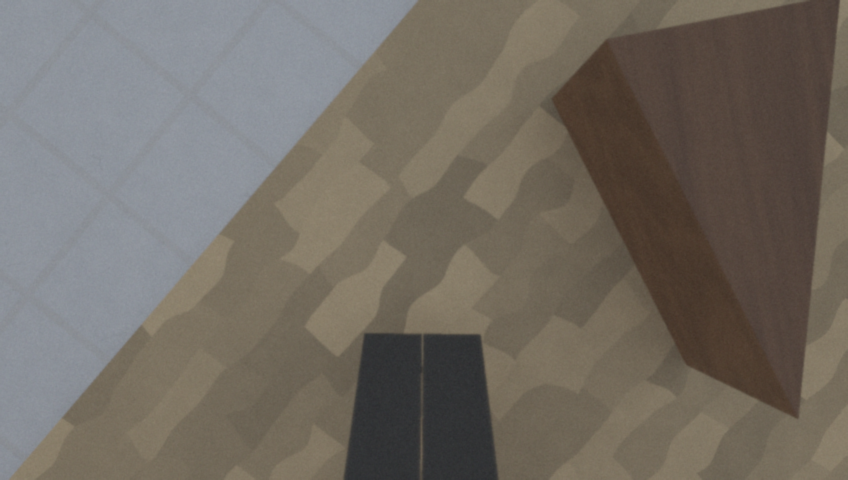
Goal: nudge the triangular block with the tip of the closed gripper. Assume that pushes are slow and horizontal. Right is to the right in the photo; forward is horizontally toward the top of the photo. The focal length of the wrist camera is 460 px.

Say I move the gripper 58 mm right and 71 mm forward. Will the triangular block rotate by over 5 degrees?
Yes

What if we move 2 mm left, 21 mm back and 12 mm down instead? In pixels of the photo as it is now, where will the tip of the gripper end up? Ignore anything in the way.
(413, 425)

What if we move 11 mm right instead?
(475, 349)

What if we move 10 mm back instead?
(422, 396)

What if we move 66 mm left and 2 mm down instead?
(112, 348)
